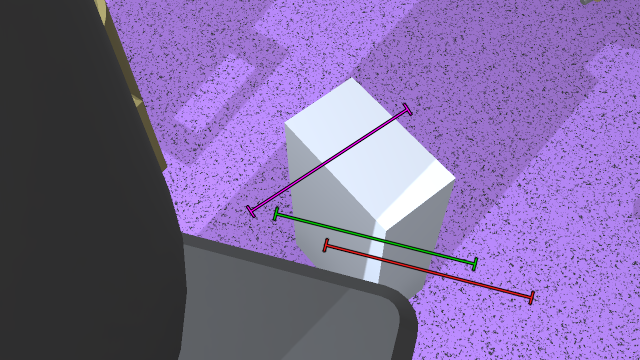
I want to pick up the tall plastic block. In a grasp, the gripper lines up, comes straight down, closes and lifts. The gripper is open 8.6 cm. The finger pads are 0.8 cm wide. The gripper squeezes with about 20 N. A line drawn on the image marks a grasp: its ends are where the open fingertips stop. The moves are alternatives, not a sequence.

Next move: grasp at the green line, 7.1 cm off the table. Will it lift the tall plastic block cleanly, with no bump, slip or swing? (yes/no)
no

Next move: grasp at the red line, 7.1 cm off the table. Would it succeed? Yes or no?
No
